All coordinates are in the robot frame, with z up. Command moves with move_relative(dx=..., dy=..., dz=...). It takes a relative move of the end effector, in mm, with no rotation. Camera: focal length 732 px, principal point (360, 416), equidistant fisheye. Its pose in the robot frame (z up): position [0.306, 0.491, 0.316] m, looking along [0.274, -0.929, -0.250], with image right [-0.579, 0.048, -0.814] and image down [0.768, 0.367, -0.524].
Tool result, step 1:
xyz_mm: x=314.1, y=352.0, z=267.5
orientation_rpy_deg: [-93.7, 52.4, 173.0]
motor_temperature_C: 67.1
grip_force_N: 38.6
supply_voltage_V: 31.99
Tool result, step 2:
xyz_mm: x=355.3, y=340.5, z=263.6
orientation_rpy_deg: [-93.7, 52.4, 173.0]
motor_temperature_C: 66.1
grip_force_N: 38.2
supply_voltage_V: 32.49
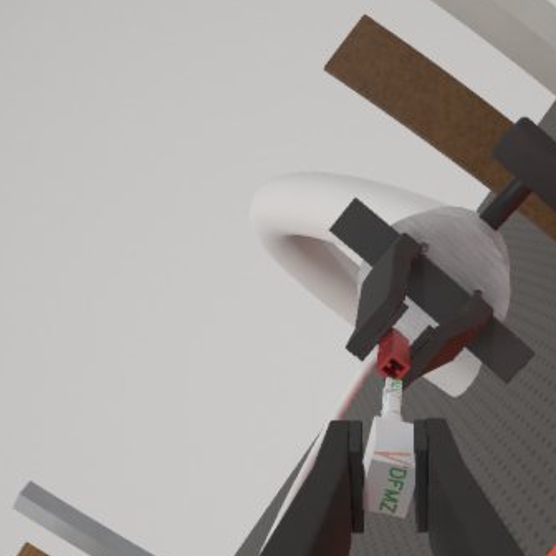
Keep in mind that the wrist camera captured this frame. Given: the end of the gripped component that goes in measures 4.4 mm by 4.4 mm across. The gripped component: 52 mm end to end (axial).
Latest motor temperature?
66.1 C

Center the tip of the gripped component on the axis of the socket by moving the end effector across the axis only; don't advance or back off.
move_relative(dx=-0.1, dy=0.0, dz=-0.1)
